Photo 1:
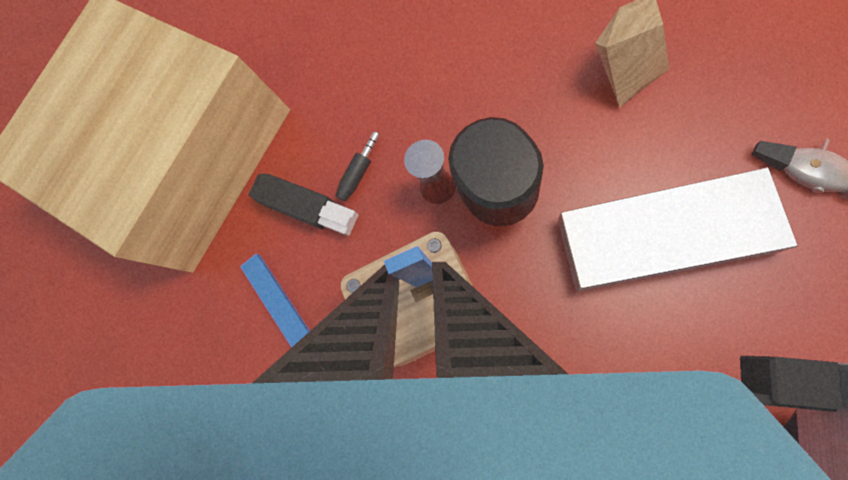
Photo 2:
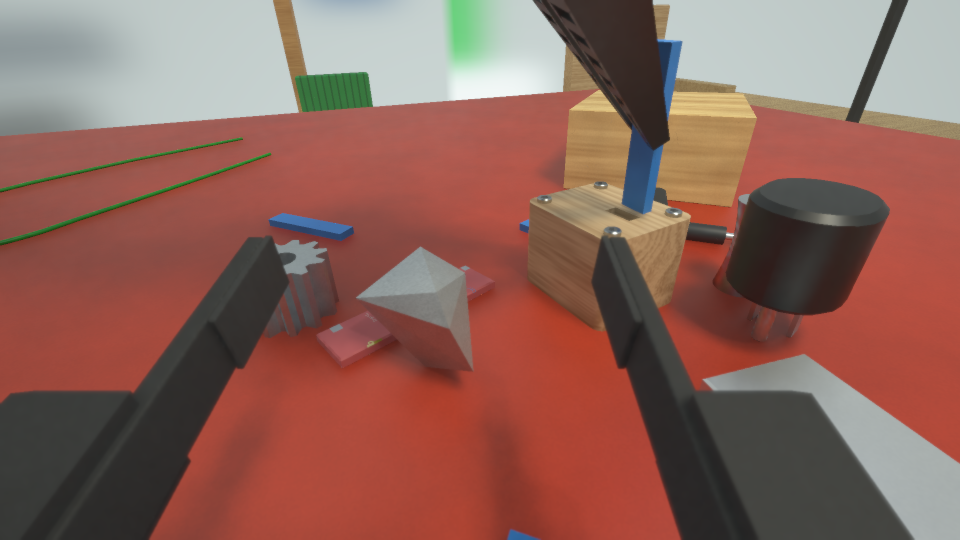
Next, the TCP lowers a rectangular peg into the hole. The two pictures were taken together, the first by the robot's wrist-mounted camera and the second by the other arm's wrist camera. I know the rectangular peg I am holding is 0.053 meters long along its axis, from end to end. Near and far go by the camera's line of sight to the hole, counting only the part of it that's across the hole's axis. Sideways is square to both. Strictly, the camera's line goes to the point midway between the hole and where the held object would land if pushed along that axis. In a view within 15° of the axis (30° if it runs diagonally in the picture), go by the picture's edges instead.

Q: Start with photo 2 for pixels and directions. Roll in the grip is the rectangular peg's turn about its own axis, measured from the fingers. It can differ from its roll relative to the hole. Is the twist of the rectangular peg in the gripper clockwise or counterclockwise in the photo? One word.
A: counterclockwise
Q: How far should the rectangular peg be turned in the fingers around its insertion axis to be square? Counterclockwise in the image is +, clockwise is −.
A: -21.3°
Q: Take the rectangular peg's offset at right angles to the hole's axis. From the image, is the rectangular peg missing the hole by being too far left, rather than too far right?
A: No
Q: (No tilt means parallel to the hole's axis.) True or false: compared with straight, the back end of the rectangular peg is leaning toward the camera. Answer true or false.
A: true
